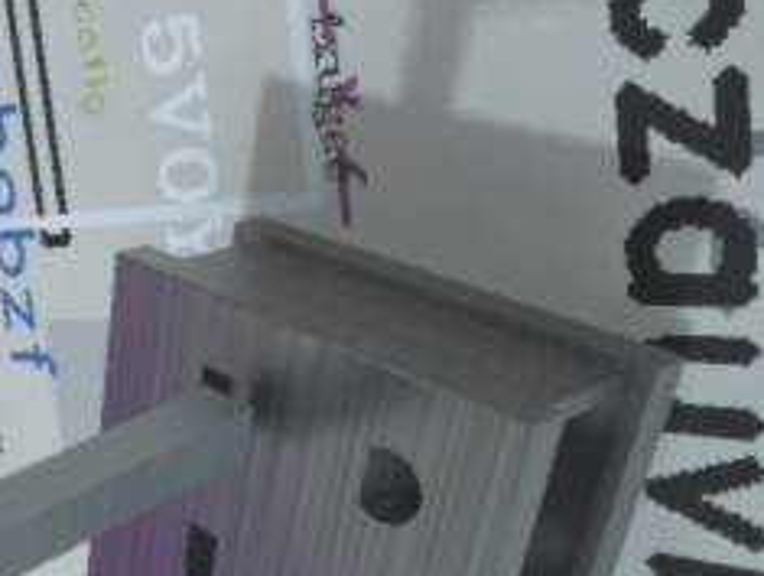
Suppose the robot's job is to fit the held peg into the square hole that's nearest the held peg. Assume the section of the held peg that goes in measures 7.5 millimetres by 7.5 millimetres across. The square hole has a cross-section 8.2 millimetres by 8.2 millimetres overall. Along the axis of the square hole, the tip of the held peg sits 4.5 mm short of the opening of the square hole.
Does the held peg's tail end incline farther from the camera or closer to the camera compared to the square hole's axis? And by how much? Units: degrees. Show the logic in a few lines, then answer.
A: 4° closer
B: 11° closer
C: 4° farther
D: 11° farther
Tip at [225, 421]
30 mm back along its center line: [62, 501]
If it were straight, that would be at [46, 486]
The difference has a component of 9.3 px closer to the camera
At about 4.86 px/mm, that's 9.3 / 4.86 = 1.9 mm
Its tail end leans asin(1.9 / 30) = 4° that way, so its tip points farther from the camera
So: A
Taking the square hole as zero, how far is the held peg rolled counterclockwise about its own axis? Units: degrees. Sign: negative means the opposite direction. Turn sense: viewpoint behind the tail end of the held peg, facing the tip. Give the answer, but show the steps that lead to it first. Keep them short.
Across its tip, its midline runs from [201, 410] to [249, 433]
Matched to the square hole, that would run from [201, 410] to [249, 432]
So it's rolled about 1° clockwise
So: -1
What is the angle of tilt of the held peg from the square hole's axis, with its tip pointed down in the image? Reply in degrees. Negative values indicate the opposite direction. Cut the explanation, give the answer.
-4
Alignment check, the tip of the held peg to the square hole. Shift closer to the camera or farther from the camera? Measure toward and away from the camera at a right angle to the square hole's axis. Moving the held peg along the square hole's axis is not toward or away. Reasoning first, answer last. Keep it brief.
Tip at [225, 421], square hole at [221, 401]
Gap along the axis ≈ 4.5 mm
Pushed straight in, it lands at [248, 412]
Its miss has a component of 20.9 px closer to the camera
Scale that way ≈ 5.39 px/mm
Offset = 20.9 / 5.39 = 3.9 mm
So: farther
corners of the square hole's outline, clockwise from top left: [203, 363], [249, 386], [241, 440], [196, 416]
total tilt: 6°
